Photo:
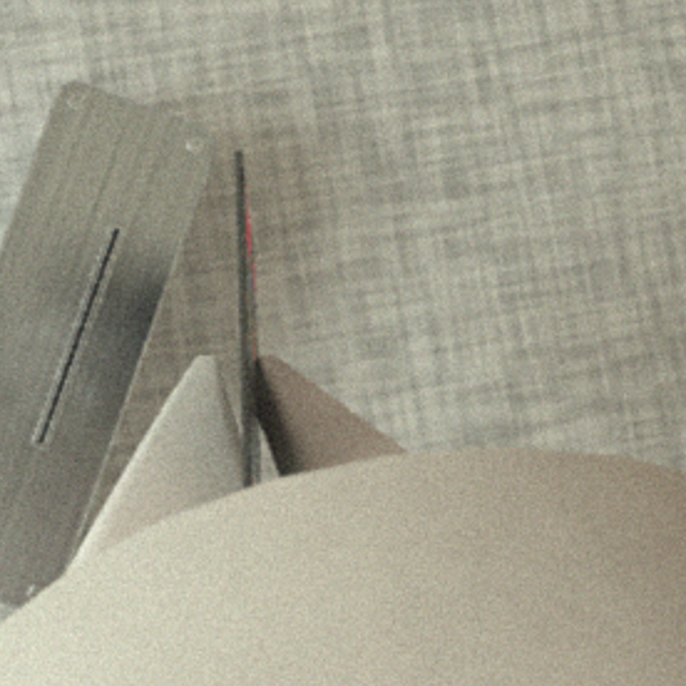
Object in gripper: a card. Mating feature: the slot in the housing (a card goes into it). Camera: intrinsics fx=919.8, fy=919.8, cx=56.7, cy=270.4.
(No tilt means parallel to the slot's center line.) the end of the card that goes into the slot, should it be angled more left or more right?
left
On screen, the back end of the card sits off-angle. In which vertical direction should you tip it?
Down
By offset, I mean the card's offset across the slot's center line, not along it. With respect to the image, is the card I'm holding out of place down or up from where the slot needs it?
down
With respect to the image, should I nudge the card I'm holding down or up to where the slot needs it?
up
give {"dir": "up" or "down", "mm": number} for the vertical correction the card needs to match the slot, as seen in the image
{"dir": "up", "mm": 10.0}
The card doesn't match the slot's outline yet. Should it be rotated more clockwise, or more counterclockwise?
It should be rotated more clockwise.
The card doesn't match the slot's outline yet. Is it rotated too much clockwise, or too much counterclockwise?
It's rotated too much counterclockwise.
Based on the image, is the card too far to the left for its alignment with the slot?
No
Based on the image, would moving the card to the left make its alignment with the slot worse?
No
